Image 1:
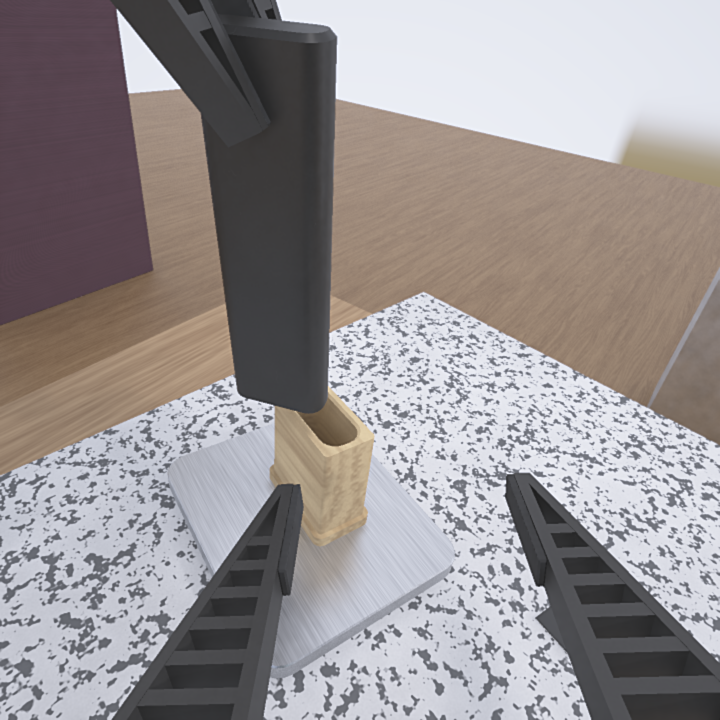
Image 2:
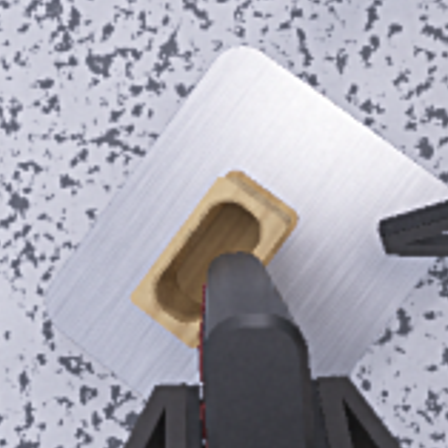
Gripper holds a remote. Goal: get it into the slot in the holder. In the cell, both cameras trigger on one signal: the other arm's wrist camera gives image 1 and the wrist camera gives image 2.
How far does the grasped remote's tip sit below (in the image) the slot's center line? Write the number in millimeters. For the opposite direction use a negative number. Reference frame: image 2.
13
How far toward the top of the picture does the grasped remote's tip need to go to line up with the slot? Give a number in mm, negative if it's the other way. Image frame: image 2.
13
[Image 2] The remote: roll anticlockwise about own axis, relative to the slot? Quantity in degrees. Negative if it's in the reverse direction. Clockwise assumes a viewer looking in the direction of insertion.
40.0
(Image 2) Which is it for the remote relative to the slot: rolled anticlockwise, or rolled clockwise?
Anticlockwise
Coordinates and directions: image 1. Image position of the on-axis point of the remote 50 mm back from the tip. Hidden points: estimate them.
(276, 275)
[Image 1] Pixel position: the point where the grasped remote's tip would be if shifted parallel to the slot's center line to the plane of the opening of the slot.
(282, 418)
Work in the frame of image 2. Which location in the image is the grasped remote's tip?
(239, 319)
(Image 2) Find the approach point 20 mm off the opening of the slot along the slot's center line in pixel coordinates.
(198, 269)
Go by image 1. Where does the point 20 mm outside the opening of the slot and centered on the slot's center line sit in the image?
(325, 371)
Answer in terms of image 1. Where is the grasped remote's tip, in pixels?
(282, 394)
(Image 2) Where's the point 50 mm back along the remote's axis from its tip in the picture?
(245, 355)
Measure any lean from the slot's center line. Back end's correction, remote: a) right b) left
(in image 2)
b
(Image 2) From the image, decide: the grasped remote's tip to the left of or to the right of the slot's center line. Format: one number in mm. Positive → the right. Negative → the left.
9
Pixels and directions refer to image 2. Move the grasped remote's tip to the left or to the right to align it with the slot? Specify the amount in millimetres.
Left, 9 mm
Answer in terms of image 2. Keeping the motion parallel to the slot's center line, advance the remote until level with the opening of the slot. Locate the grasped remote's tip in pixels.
(242, 313)
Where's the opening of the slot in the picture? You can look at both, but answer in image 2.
(207, 262)
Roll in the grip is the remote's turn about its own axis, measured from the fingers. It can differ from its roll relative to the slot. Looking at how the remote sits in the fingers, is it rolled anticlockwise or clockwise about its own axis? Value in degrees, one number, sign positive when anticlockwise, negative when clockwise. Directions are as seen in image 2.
0.0
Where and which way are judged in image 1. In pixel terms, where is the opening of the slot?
(322, 413)
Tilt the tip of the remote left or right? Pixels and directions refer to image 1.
Left
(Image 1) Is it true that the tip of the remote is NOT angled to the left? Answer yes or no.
yes
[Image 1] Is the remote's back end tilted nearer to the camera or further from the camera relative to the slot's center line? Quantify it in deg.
Nearer, 5.4 degrees
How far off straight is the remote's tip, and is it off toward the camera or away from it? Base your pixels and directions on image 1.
5.4°, away from the camera
